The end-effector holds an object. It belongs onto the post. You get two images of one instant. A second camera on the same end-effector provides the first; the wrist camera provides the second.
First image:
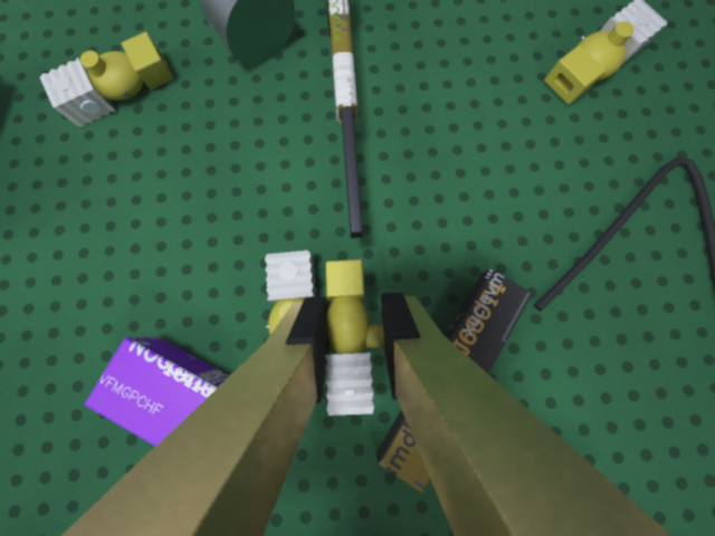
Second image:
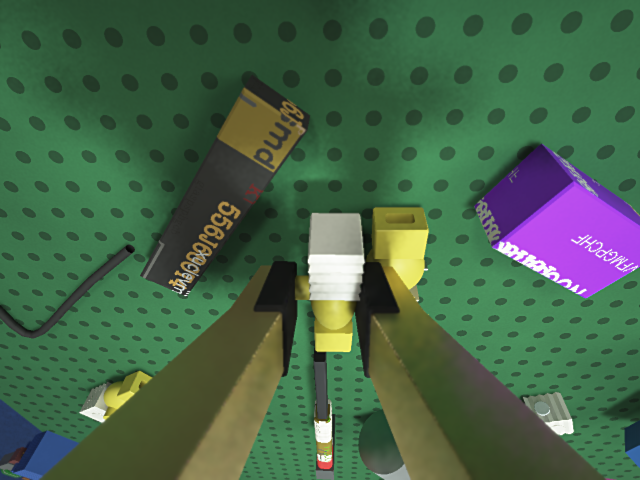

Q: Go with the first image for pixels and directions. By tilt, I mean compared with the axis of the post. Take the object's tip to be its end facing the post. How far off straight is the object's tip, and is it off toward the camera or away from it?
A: 4°, away from the camera
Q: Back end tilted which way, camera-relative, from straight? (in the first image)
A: Toward the camera.
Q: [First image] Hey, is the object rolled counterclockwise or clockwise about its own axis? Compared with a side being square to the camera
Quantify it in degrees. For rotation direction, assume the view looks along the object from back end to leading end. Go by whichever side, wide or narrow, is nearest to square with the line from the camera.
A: counterclockwise, 3°
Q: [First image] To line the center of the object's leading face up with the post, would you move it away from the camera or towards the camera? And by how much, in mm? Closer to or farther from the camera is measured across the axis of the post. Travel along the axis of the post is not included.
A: towards, 1.5 mm
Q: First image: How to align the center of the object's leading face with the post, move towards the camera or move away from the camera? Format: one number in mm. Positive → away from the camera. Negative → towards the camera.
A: -1.5
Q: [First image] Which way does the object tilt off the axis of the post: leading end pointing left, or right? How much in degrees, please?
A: right, 1°
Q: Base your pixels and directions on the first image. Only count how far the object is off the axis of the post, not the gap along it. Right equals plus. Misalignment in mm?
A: -4.3 mm
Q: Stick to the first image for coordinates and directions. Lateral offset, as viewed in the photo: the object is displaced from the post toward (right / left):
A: Left
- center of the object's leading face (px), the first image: (345, 266)
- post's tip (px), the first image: (356, 235)
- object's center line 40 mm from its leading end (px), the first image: (351, 398)
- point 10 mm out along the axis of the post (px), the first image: (358, 265)
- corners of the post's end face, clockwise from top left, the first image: (350, 232), (363, 231), (362, 237), (350, 238)
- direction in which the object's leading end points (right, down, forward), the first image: [-0.05, -0.97, 0.23]
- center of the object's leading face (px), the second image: (332, 331)
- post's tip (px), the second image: (319, 351)
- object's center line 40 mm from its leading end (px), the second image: (335, 242)
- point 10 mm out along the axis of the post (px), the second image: (318, 334)
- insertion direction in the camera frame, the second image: [0.03, 0.76, 0.65]
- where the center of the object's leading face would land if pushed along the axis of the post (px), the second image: (332, 348)
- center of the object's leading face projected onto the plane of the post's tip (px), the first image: (343, 237)
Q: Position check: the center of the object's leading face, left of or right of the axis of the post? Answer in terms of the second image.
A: right
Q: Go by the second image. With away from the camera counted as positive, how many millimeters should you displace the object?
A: -1.2 mm
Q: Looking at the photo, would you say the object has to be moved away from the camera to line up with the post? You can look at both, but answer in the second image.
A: No
